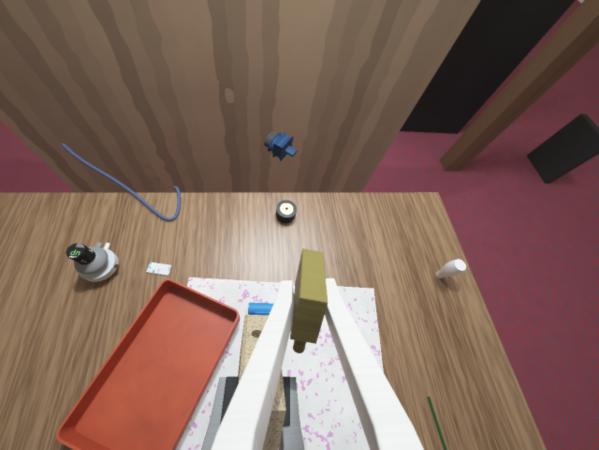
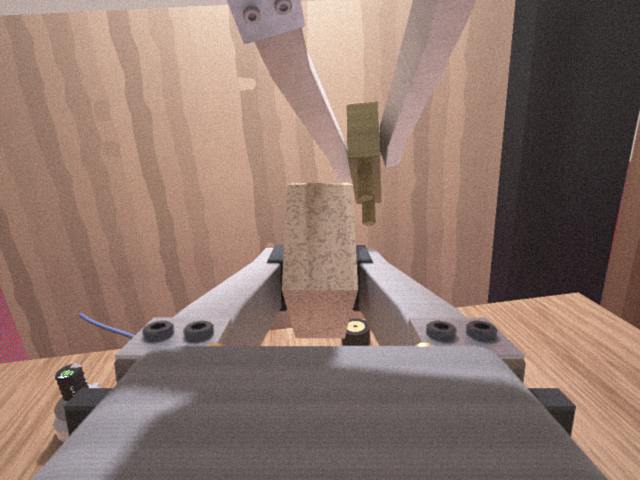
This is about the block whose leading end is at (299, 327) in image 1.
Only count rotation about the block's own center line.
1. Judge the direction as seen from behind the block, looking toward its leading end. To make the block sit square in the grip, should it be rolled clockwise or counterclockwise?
Counterclockwise
